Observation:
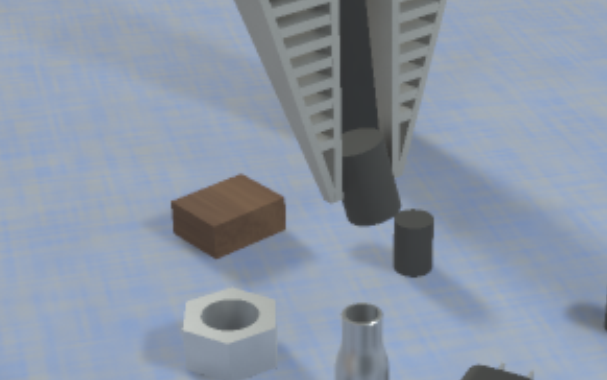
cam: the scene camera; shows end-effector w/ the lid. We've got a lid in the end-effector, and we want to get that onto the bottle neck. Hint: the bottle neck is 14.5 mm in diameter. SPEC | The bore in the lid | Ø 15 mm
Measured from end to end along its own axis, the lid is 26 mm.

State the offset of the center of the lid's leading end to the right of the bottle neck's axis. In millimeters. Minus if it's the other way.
4
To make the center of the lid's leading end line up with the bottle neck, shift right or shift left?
Left
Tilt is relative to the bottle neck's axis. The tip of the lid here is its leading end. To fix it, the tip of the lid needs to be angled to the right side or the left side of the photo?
It needs to be angled to the left side.
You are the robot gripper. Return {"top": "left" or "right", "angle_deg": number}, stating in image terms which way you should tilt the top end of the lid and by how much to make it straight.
{"top": "right", "angle_deg": 14}
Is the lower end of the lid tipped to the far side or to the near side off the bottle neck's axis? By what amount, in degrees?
0 degrees
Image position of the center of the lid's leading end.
(374, 211)
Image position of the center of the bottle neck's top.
(362, 313)
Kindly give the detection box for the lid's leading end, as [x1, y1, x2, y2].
[347, 197, 401, 226]
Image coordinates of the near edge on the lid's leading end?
(374, 225)
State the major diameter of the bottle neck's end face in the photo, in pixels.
41 px
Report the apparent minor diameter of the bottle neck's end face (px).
22 px
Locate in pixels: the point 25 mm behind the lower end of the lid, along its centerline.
(355, 145)
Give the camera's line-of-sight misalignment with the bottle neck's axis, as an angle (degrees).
57 degrees
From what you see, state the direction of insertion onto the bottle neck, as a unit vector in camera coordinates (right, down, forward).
[-0.01, 0.82, 0.57]
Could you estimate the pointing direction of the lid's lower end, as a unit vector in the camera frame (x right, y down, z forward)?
[0.23, 0.80, 0.56]
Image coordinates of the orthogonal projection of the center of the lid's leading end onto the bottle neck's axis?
(361, 211)
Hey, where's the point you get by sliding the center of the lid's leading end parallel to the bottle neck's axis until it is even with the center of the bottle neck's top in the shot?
(373, 314)
